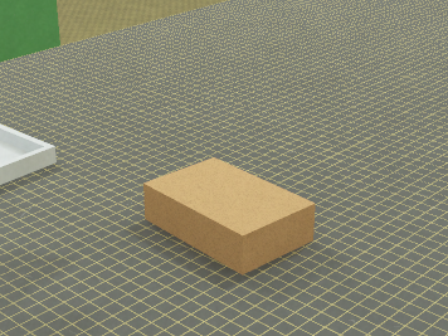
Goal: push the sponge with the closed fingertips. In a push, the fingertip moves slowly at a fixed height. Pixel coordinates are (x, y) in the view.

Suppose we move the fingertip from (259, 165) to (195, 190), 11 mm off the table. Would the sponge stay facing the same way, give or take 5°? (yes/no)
no
